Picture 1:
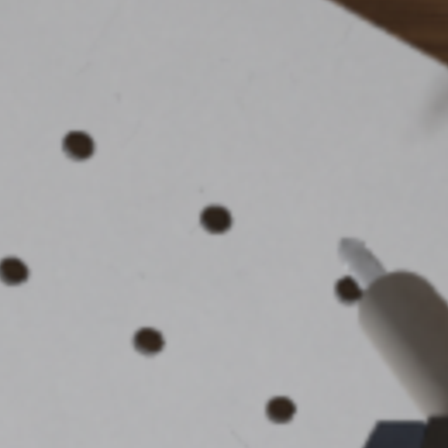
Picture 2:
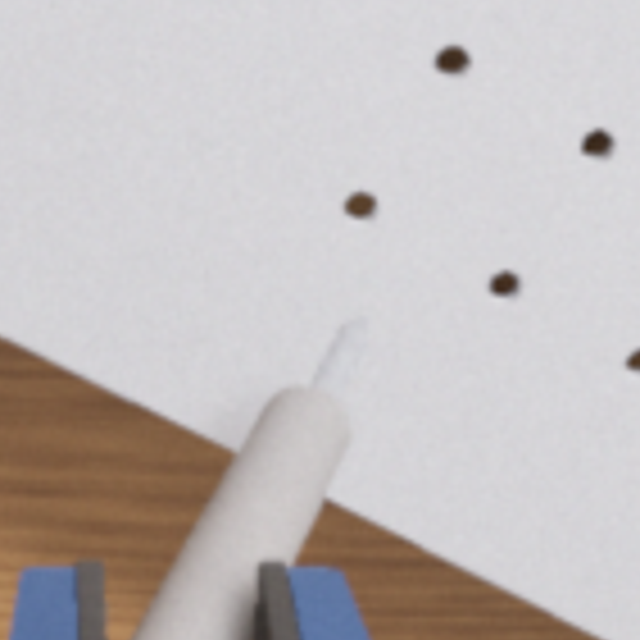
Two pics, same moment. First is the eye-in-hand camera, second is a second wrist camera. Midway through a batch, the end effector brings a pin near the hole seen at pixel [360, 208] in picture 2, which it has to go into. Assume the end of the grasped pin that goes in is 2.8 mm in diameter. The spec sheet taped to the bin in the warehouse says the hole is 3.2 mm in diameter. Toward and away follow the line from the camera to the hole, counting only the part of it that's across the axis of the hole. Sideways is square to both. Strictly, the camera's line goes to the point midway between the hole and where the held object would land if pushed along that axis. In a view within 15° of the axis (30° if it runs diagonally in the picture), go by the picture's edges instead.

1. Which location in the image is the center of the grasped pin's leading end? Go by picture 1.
(342, 239)
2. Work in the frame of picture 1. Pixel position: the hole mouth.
(349, 291)
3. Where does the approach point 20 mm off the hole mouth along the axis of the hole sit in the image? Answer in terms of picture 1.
(325, 361)
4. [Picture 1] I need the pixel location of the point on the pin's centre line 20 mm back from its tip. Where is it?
(392, 302)
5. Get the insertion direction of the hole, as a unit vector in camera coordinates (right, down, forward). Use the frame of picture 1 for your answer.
[-0.05, -0.31, 0.95]
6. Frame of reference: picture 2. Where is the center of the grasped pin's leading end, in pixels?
(364, 316)
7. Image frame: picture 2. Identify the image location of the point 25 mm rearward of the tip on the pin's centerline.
(297, 444)
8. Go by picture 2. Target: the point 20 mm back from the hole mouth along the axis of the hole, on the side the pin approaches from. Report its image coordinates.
(393, 300)
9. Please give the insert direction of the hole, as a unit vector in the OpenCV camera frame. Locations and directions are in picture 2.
[0.00, -0.51, 0.86]
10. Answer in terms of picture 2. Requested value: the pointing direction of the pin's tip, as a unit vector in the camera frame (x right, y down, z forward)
[0.32, -0.50, 0.81]
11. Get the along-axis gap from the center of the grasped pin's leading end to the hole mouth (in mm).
6.2
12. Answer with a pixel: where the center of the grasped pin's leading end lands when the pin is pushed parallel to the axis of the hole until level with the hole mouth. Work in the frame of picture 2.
(355, 288)
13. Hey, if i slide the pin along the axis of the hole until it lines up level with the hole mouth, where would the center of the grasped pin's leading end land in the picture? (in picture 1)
(349, 221)
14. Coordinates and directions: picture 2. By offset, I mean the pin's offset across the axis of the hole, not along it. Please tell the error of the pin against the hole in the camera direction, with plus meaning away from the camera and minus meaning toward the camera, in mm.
+6.8 mm
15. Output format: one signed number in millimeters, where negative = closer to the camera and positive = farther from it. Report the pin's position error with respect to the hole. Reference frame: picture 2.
6.8
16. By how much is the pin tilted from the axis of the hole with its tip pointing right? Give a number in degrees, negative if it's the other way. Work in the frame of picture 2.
+17.9
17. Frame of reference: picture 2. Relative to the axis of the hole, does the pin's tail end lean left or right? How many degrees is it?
17.9 deg left
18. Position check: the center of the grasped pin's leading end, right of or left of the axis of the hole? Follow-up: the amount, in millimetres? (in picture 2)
2.6 mm left
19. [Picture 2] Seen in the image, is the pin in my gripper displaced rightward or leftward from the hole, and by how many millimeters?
Leftward, 2.6 mm
